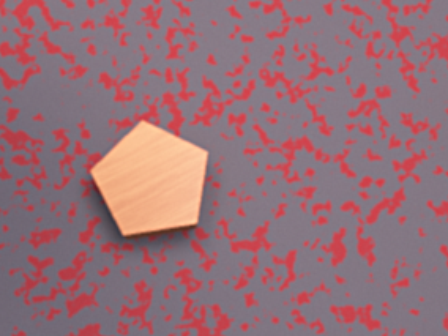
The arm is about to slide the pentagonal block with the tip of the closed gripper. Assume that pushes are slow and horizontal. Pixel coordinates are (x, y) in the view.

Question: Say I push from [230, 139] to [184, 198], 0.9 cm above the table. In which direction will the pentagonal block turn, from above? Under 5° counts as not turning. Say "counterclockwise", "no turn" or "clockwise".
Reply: clockwise
